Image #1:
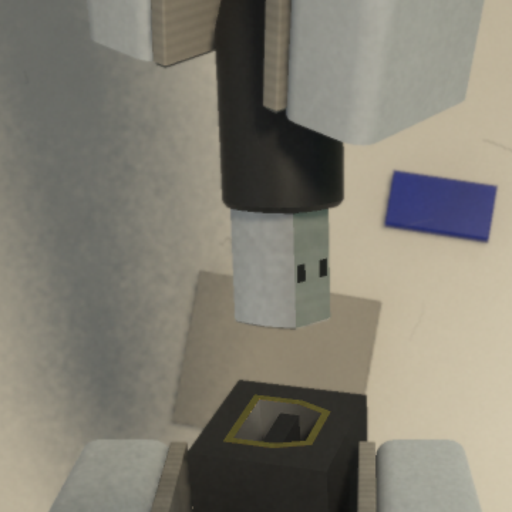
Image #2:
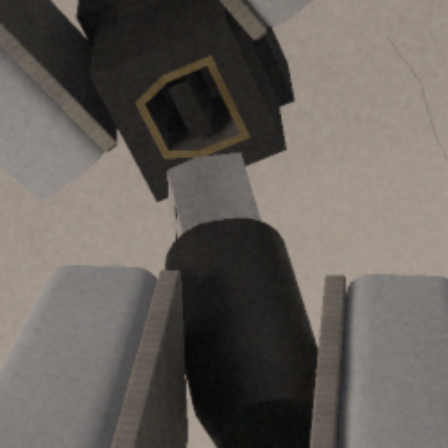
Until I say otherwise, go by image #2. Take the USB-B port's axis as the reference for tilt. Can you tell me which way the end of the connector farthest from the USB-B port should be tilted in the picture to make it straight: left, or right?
Left
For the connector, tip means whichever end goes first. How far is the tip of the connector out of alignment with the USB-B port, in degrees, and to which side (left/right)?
7.4 degrees, left
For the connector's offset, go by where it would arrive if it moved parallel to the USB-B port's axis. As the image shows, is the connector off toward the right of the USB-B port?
Yes
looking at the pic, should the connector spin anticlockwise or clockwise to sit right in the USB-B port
anticlockwise
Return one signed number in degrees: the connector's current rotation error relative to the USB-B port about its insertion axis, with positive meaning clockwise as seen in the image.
22.1
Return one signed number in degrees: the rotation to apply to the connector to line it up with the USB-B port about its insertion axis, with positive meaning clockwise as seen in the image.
-22.1
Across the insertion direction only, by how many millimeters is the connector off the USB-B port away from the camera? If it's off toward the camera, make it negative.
+3.3 mm
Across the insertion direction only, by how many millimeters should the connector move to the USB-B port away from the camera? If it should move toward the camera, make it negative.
-3.3 mm
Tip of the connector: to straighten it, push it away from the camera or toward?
Away
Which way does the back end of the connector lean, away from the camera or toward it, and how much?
Away from the camera, 11.0 degrees.
